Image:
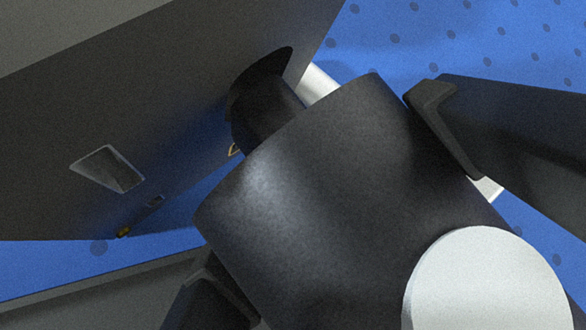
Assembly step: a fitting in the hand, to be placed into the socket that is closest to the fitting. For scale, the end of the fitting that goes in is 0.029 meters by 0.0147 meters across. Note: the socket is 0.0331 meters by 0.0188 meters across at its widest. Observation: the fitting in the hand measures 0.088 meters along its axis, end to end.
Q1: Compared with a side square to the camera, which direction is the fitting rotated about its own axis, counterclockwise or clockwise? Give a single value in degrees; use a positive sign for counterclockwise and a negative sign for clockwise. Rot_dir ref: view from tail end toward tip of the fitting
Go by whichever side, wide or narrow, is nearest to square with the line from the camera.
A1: -17
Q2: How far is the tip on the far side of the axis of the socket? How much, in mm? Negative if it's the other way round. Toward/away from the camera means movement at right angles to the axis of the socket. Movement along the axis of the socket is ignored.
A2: -0.7
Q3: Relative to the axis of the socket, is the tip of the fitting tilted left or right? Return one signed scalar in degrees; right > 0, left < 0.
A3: -2
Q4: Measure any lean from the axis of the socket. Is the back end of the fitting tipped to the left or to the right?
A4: right
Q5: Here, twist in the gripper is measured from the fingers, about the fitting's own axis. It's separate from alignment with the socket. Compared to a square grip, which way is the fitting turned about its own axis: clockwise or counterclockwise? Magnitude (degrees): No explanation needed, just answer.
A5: clockwise, 30 degrees
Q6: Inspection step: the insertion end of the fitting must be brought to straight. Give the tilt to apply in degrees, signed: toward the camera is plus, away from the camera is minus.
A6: 5°
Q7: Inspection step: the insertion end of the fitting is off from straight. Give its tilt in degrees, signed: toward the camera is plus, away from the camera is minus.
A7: -5°
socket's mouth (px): [256, 88]
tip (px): [253, 109]
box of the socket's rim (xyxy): [224, 46, 293, 121]
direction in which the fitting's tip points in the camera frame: [-0.62, -0.78, 0.11]
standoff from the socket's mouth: 4.0 mm
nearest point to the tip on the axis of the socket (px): [265, 101]
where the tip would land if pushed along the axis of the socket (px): [244, 97]
